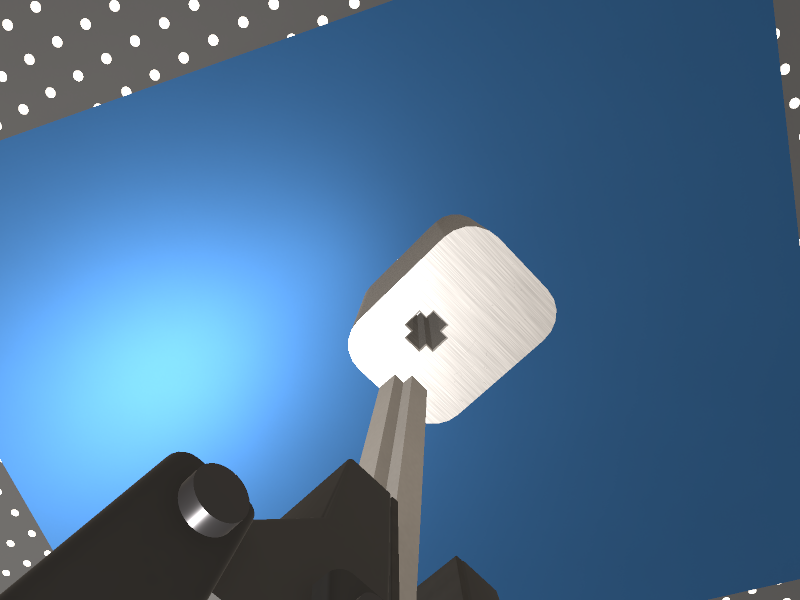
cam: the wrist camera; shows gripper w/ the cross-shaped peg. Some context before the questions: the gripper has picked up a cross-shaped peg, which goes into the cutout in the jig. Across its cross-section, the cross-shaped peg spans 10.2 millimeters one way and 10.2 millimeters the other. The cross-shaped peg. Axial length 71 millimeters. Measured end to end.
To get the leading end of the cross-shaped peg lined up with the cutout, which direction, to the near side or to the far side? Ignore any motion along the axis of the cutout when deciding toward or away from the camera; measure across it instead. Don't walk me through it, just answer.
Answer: Near side
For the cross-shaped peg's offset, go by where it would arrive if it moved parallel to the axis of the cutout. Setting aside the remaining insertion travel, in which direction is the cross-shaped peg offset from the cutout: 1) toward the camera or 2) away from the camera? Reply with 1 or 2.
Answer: 2
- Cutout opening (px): [426, 331]
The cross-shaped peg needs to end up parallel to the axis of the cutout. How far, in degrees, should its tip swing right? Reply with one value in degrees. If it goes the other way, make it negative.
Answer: -3
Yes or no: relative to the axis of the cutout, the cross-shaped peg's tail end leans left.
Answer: Yes
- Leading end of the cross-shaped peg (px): [402, 396]
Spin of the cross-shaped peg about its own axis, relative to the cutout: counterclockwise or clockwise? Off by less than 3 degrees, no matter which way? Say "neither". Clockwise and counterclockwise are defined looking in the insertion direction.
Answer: neither
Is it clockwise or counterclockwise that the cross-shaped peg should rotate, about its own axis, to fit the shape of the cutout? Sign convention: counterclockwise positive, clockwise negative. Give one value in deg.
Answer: +2
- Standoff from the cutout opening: 28 mm
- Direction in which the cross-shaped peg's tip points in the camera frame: [0.08, -0.27, 0.96]
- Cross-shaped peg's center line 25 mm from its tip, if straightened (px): [401, 460]
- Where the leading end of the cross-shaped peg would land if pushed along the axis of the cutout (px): [404, 352]
